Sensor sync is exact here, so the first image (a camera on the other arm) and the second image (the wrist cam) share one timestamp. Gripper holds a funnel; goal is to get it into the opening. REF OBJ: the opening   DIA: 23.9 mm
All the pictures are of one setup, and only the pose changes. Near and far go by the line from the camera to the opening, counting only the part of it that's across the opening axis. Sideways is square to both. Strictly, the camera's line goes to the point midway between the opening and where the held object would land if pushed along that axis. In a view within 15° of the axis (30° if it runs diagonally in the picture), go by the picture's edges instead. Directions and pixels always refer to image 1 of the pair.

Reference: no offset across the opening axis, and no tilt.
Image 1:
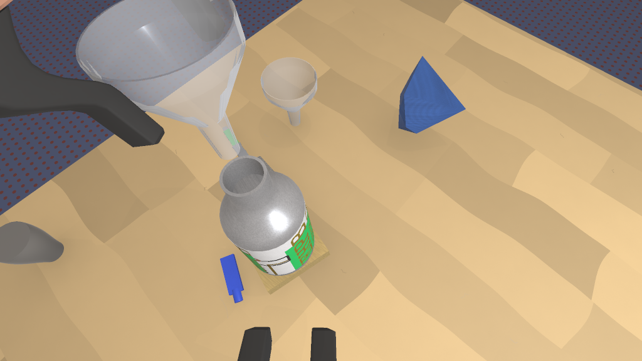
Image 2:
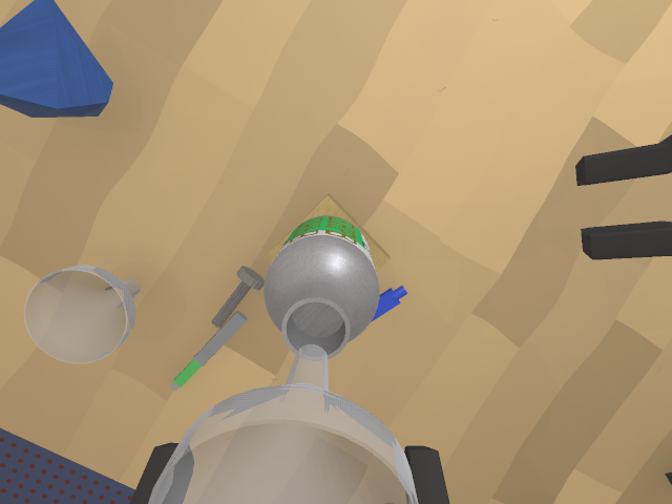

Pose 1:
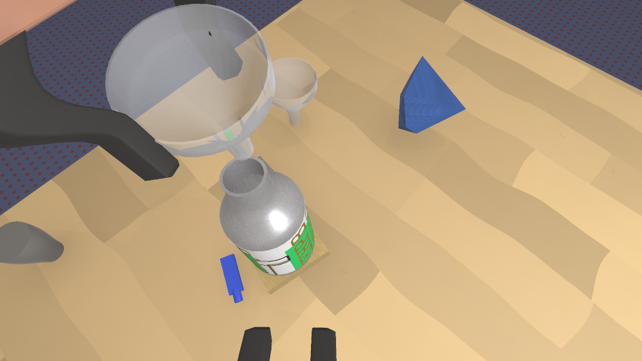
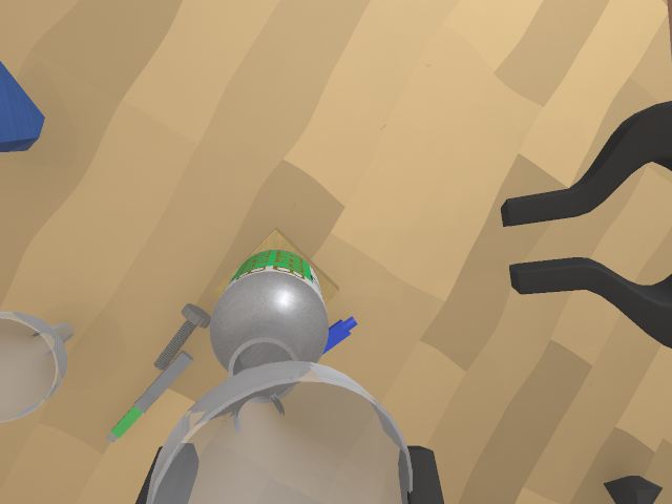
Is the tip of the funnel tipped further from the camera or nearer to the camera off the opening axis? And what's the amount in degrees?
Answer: 15° further
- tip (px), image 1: [242, 150]
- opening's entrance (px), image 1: [243, 175]
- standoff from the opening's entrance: 19.8 mm

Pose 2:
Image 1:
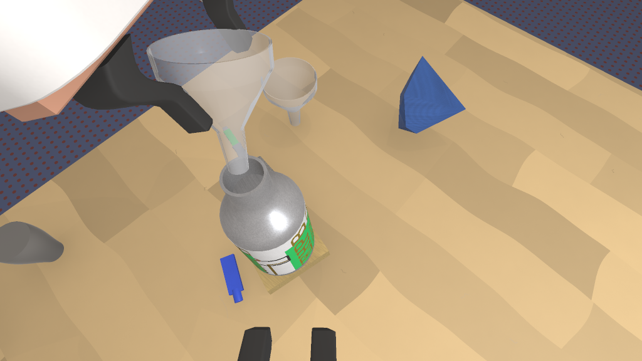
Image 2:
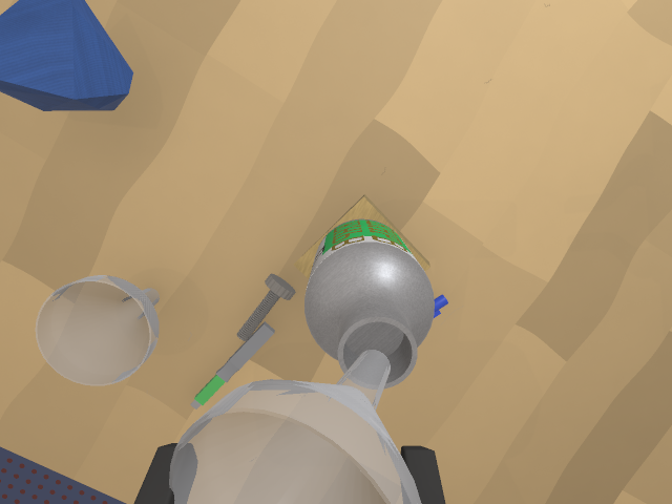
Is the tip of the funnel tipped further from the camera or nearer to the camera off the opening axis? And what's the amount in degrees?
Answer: 15° nearer
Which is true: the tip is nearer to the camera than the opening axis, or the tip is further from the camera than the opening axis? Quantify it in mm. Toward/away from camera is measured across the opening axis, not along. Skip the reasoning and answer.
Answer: 2.2 mm further
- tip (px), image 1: [238, 168]
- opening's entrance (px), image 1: [243, 175]
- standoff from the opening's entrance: 4.4 mm

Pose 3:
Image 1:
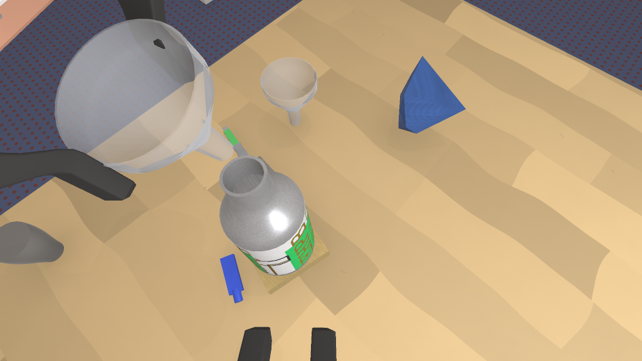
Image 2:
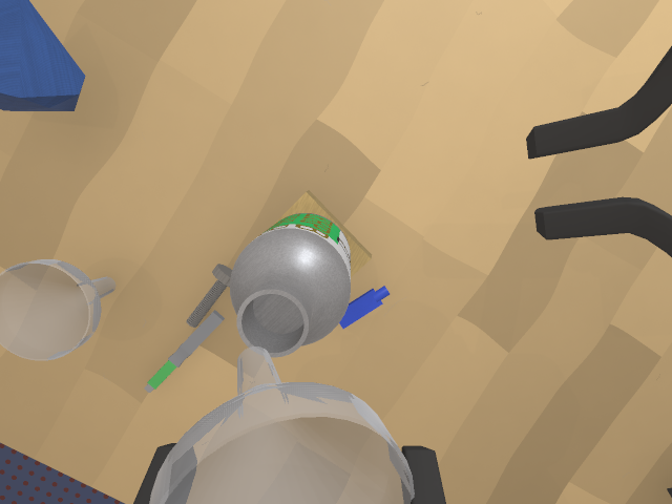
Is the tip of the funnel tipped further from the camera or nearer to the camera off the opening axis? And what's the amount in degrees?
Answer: 13° further
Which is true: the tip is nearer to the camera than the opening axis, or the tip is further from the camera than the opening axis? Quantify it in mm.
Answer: 6.4 mm further
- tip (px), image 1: [223, 150]
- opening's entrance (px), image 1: [243, 175]
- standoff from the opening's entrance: 18.2 mm
